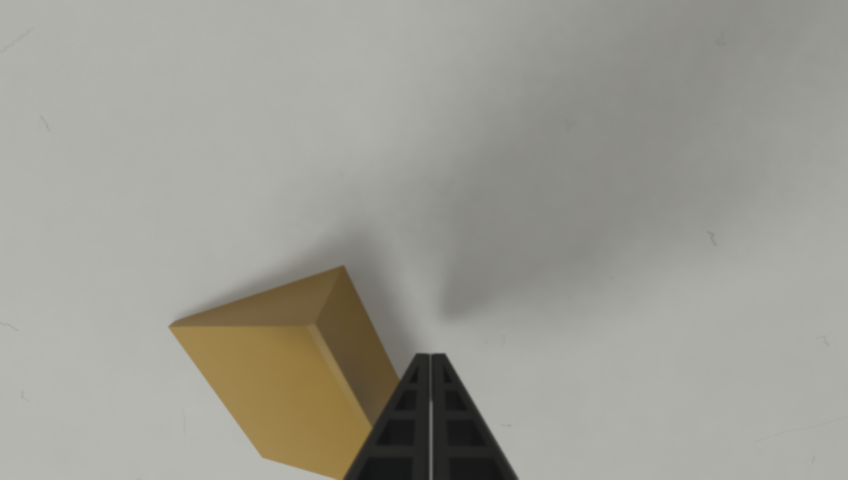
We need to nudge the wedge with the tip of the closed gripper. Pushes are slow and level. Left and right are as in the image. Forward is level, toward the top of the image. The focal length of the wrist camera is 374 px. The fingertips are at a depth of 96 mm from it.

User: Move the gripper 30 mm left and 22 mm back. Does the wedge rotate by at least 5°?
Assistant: Yes
